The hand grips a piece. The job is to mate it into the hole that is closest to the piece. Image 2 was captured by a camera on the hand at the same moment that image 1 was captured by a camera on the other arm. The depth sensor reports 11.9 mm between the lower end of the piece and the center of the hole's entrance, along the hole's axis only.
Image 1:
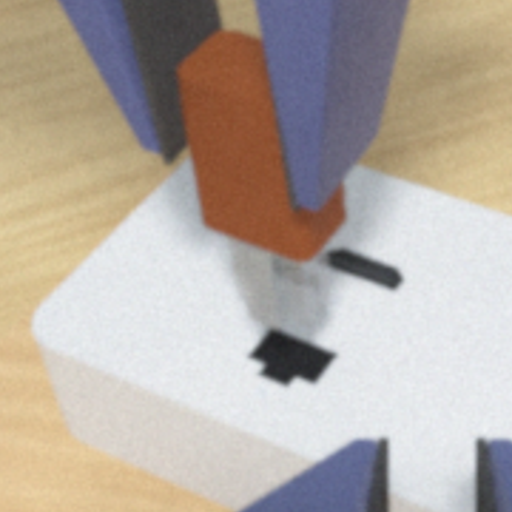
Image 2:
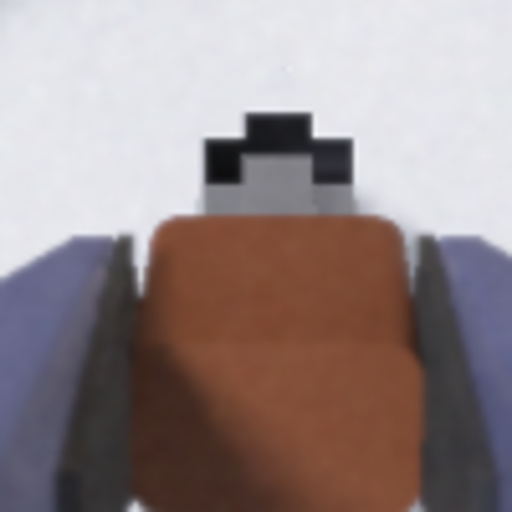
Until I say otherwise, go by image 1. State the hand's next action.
It's lined up and straight, so push it straight in.
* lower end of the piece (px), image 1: (284,300)
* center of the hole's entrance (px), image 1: (292,355)
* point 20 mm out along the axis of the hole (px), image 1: (280,258)
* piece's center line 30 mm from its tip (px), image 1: (263,132)
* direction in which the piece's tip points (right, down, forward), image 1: [0.00, 0.65, 0.76]
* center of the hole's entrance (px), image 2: (277,181)
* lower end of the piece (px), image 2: (277,225)
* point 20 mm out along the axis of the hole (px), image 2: (278,262)
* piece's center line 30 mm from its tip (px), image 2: (276,373)
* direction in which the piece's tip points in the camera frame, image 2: [0.00, -0.28, 0.96]
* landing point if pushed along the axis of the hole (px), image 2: (277,179)
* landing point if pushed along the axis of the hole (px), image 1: (292,356)
